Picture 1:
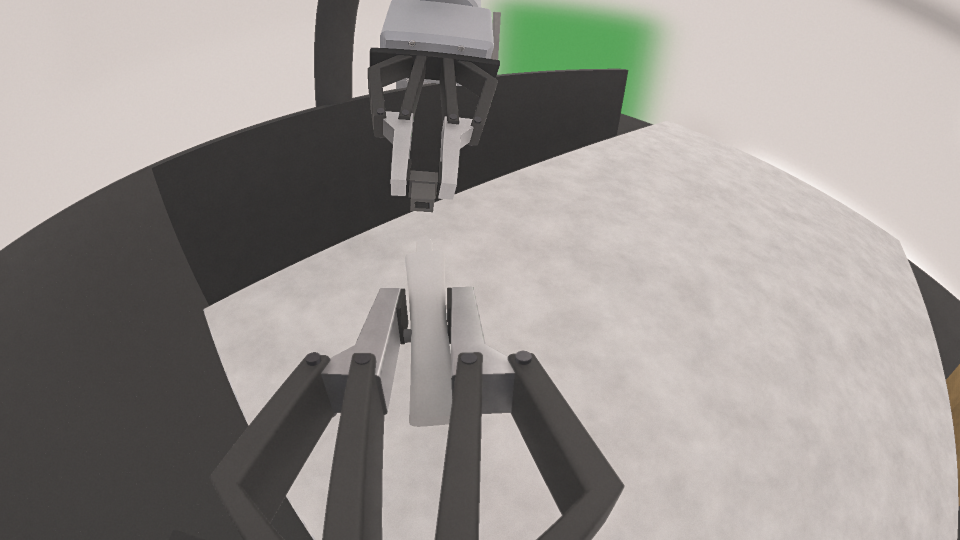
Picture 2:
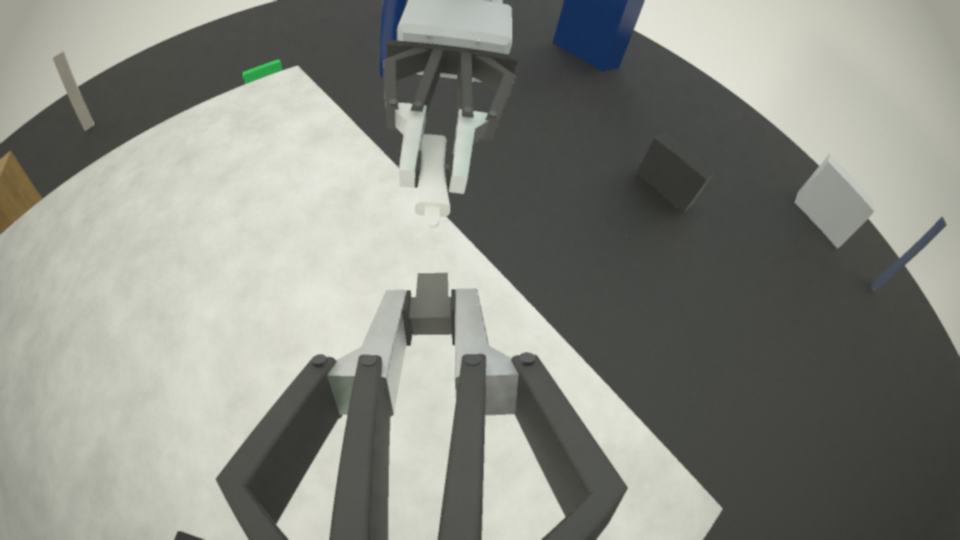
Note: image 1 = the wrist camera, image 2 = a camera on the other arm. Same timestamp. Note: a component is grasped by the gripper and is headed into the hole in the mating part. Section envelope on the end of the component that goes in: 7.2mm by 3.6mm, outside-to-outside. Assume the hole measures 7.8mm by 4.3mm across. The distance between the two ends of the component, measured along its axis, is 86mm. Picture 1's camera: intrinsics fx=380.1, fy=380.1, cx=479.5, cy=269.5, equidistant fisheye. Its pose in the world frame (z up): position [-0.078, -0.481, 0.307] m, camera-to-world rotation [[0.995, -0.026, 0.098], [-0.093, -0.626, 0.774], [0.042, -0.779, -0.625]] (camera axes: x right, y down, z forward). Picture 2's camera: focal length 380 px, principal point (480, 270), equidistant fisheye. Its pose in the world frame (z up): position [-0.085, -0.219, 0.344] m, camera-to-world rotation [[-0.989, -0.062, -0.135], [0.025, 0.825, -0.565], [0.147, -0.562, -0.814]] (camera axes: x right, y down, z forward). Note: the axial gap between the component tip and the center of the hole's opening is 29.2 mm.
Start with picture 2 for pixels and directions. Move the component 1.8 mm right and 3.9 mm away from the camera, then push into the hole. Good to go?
No. Tilt the component's tail end 3° right, pivoting on its leading end. Roll it 9° clockwise, as seen from its tail end. Then make that move, and push it straight in.
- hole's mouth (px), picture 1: (422, 205)
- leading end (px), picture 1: (424, 238)
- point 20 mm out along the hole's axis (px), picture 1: (421, 230)
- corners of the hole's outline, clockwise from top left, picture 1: (414, 201), (429, 202), (429, 209), (414, 208)
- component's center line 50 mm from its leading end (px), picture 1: (429, 329)
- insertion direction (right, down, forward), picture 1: [-0.09, -0.74, 0.67]
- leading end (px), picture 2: (432, 226)
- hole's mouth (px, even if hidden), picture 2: (433, 279)
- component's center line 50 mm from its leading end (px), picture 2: (432, 169)
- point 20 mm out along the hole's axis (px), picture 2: (435, 246)
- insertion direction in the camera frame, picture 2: [0.05, 0.73, -0.68]
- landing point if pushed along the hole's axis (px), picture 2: (429, 272)
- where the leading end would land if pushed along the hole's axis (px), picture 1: (425, 199)
